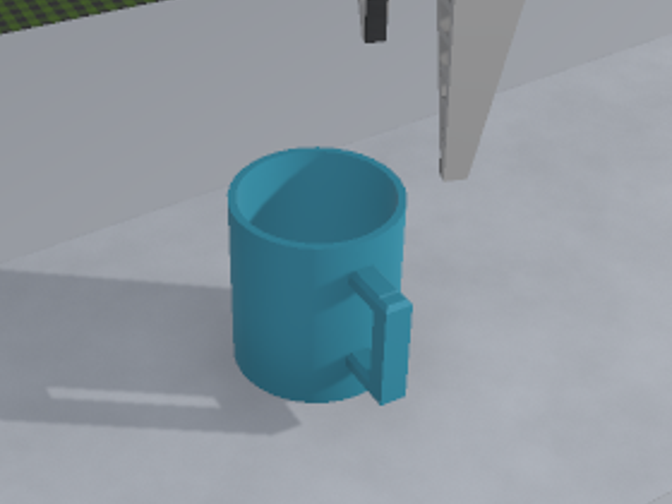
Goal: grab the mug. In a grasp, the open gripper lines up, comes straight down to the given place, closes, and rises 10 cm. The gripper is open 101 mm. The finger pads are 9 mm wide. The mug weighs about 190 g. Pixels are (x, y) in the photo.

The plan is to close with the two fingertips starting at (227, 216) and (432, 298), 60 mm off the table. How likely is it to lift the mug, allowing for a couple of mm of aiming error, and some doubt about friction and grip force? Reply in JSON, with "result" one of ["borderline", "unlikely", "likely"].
{"result": "likely"}
